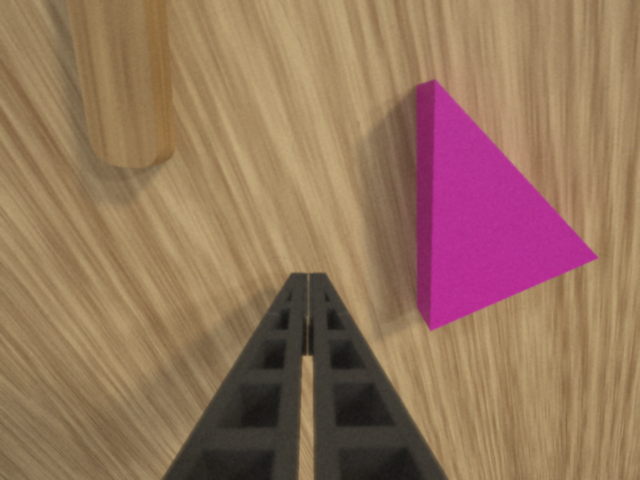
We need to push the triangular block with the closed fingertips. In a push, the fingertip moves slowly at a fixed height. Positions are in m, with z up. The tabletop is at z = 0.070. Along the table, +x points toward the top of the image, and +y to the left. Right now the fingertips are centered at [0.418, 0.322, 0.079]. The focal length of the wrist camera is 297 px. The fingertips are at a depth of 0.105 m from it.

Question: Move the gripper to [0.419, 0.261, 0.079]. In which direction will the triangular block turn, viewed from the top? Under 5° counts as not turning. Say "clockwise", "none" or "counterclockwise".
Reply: counterclockwise

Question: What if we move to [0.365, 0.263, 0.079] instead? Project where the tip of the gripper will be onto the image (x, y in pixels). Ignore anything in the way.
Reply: [449, 394]
